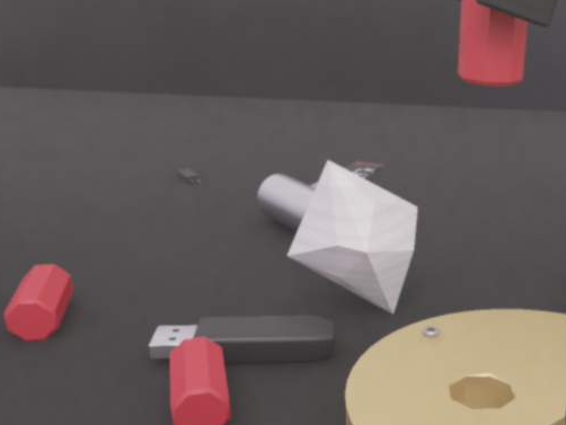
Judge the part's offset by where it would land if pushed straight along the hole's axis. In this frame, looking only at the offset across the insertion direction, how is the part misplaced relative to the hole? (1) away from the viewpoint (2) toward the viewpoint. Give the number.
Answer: 1
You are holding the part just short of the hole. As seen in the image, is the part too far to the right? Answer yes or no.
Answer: No
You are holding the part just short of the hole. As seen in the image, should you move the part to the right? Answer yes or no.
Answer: Yes
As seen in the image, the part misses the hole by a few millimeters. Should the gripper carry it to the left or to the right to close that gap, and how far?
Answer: To the right, 3.0 mm
